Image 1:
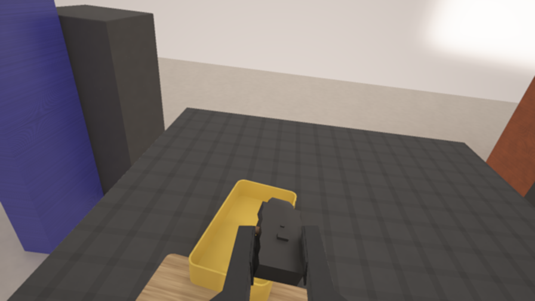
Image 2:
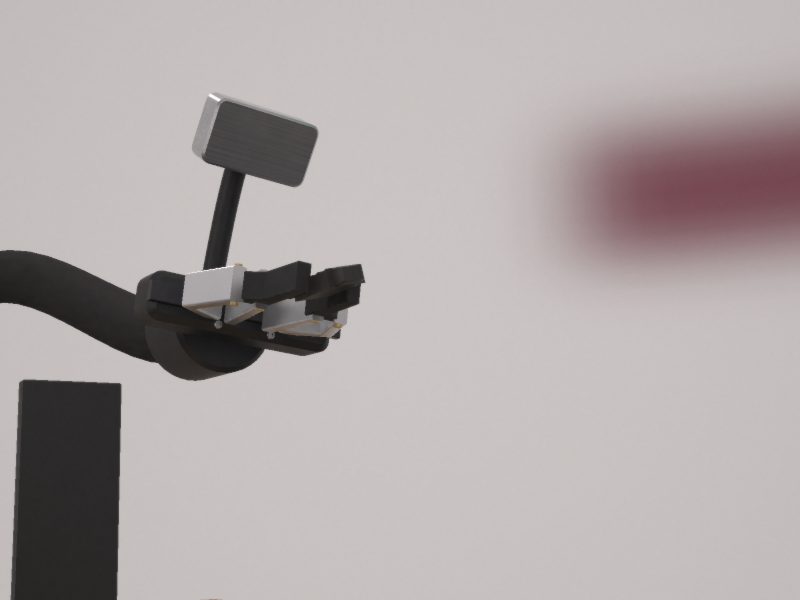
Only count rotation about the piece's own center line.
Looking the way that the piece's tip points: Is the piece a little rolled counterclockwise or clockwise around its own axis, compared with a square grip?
Clockwise
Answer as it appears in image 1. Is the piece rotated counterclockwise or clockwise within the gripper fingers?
Clockwise
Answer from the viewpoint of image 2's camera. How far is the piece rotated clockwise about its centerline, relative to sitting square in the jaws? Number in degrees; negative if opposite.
-19
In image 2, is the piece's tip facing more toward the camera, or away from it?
Toward
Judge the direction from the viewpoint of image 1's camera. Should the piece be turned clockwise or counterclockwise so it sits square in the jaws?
Counterclockwise
